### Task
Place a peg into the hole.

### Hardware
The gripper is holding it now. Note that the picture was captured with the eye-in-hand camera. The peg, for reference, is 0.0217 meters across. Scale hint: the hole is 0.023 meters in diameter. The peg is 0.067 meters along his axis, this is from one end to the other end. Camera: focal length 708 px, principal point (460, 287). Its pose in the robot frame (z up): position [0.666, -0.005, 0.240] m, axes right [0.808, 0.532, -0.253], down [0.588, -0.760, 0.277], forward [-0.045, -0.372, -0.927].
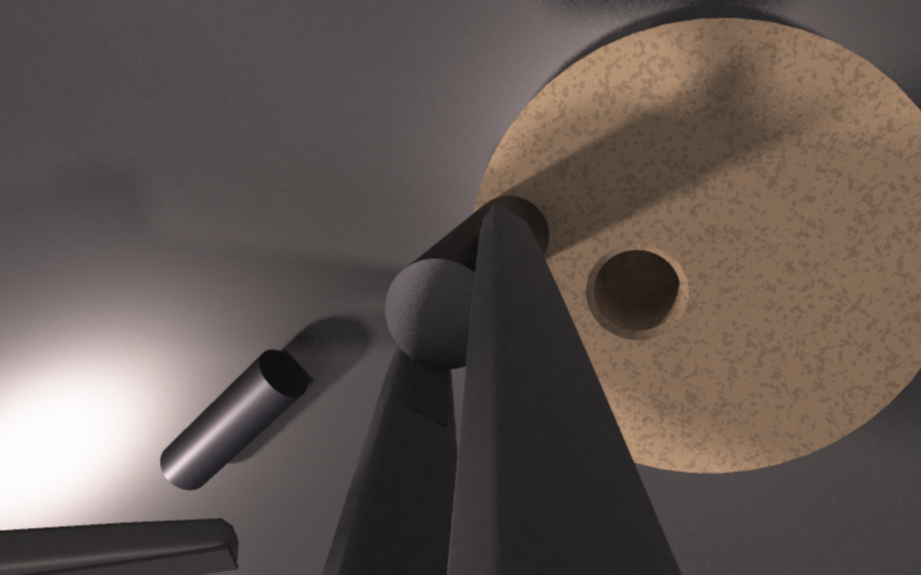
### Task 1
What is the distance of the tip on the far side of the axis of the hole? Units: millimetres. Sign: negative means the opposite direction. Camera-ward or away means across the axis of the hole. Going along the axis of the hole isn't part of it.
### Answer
-1.8
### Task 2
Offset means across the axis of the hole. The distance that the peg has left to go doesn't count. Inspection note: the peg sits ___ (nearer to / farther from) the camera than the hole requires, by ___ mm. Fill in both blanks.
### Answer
Nearer to, 1.8 mm
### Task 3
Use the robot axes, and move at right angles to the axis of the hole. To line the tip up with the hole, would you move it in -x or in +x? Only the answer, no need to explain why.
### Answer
+x
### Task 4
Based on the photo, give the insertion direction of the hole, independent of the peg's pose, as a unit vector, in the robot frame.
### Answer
[0.00, 0.00, -1.00]
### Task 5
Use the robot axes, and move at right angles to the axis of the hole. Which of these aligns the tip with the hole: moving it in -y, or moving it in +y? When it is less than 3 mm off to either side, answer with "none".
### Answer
+y
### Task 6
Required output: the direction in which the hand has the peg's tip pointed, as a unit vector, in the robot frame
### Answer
[-0.01, 0.01, -1.00]
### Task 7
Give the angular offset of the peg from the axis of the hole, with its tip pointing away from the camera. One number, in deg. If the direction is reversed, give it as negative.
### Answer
-1
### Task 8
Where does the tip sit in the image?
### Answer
(509, 235)
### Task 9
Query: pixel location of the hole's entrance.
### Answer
(636, 293)
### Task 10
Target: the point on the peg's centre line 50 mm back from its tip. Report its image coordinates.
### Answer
(463, 288)
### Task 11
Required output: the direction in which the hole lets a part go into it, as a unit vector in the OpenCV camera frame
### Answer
[0.25, -0.28, 0.93]
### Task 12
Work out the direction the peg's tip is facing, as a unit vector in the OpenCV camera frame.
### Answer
[0.26, -0.29, 0.92]
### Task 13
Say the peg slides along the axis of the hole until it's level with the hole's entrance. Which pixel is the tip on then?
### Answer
(510, 233)
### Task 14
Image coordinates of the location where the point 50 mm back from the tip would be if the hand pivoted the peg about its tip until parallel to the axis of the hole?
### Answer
(464, 285)
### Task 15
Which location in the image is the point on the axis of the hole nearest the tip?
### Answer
(636, 294)
